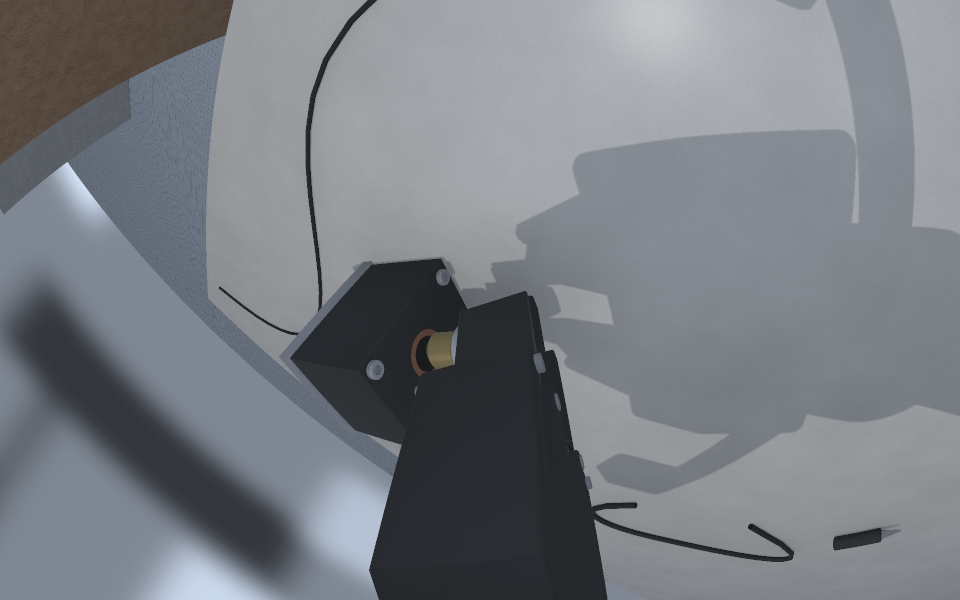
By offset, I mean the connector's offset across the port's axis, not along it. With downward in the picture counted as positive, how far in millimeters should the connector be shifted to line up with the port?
+1.3 mm

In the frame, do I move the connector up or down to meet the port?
down

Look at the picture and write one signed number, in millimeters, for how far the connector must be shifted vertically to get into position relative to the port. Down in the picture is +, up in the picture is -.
+1.3 mm

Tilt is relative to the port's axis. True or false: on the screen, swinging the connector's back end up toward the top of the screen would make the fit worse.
True

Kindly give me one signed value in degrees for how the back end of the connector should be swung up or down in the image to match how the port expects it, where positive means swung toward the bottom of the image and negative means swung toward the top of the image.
+6°

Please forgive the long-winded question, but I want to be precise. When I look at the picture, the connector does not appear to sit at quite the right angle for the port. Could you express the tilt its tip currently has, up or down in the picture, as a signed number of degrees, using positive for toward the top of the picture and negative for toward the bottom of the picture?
-6°

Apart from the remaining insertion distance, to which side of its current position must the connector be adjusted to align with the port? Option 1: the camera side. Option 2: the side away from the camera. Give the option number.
1

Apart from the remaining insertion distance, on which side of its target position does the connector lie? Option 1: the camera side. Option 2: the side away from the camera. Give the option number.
2

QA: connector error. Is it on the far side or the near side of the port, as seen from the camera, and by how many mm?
Far side, 1.1 mm

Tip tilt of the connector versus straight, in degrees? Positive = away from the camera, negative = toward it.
-5°

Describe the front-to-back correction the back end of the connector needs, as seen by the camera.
Leaning toward the camera

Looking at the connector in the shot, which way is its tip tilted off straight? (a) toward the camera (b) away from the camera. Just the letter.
a
